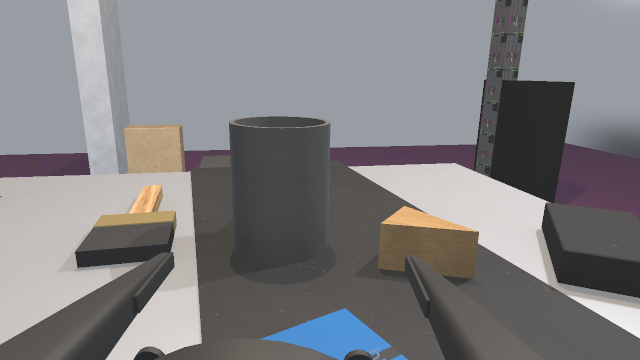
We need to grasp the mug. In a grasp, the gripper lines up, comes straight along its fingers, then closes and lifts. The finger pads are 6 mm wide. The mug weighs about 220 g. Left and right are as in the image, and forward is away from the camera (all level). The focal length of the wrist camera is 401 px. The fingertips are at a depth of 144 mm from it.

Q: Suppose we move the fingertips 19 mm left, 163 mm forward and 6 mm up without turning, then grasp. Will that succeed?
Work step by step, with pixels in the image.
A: Open fingertips: (224, 153) and (335, 155)
Their height above the table: 73 mm
Way in: clear.
The fingers overlap it by 35 mm from their tips.
Width at the pads: 72 mm
Once gripped, the pads press on it about 10° from head-on.
Weight: about 220 g
Center of mass: (283, 190)
The pads can hold that.
Answer: Yes.

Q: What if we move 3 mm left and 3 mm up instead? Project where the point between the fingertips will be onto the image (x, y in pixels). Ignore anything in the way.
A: (280, 252)

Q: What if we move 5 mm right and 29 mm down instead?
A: (302, 329)

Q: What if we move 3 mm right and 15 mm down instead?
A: (297, 298)

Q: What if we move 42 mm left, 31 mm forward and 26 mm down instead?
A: (201, 280)
